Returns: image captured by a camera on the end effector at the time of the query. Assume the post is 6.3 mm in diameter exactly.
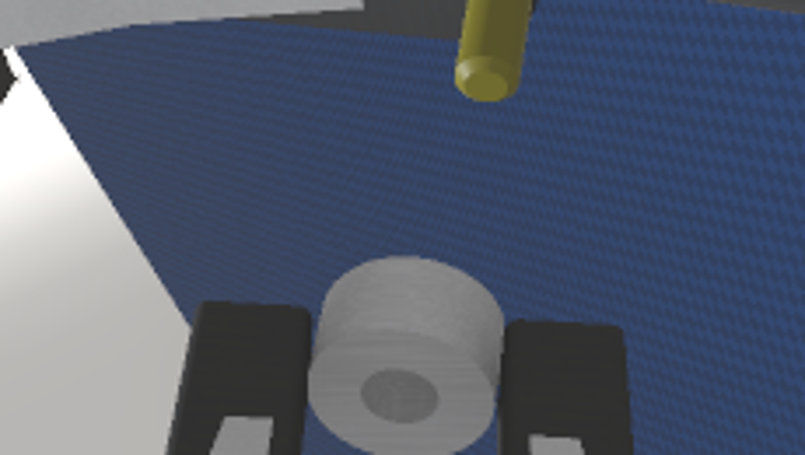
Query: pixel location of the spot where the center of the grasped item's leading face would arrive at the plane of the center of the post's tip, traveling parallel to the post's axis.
(458, 76)

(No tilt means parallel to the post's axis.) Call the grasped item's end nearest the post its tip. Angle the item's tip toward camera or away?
toward

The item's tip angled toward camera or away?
away

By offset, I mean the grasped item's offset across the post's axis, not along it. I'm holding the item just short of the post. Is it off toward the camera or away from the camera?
It's off toward the camera.

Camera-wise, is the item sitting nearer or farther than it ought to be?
nearer

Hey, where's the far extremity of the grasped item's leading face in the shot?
(403, 383)

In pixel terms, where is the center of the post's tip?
(485, 86)

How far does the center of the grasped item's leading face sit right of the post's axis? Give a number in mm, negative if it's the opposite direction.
-2.7

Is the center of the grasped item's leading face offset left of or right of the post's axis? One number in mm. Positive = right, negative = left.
-2.7

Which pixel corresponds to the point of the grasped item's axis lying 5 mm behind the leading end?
(406, 361)

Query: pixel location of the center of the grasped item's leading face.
(413, 321)

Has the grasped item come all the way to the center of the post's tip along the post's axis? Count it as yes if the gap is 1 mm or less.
No

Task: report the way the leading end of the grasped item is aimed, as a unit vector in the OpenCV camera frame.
[0.20, -0.72, 0.66]

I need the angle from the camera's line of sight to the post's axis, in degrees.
46.2

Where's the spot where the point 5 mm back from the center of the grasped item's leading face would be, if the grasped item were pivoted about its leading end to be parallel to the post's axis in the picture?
(405, 366)

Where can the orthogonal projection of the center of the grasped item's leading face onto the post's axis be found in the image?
(442, 332)
